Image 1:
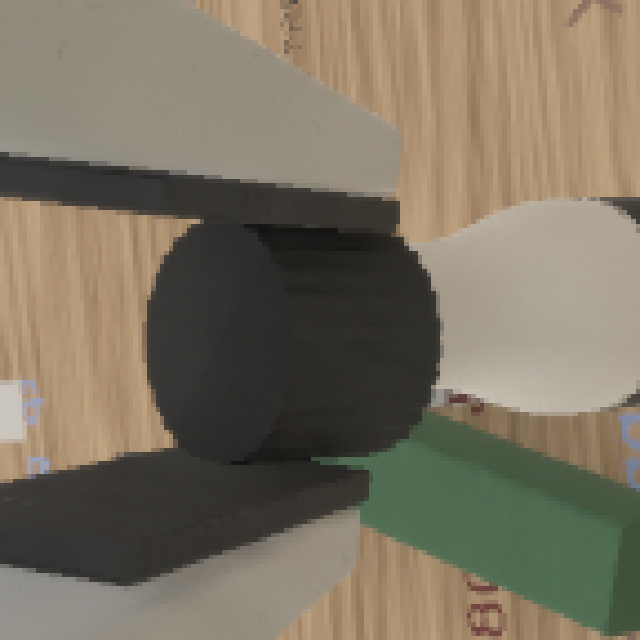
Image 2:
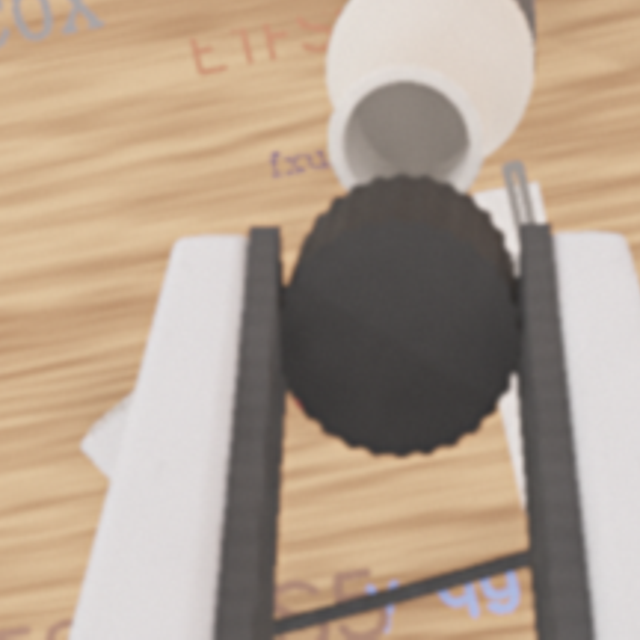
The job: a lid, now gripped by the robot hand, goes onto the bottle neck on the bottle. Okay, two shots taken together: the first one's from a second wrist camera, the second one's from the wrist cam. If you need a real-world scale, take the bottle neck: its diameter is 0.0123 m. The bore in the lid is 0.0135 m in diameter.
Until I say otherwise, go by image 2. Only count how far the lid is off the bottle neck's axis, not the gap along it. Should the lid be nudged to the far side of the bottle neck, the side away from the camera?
No

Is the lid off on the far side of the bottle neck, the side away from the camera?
Yes

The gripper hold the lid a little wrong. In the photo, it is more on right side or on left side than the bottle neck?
Right side

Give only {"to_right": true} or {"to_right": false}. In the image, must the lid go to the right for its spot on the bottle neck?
{"to_right": false}

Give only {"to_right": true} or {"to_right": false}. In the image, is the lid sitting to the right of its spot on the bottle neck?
{"to_right": true}

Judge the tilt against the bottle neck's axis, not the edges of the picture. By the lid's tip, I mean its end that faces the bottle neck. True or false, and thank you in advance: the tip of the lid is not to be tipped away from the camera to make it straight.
True

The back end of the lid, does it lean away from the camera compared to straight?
No

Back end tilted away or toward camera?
toward

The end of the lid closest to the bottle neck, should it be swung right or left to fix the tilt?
It should be swung right.

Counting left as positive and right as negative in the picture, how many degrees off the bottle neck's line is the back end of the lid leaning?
-2°

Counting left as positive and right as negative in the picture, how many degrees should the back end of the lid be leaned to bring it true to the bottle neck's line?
2°
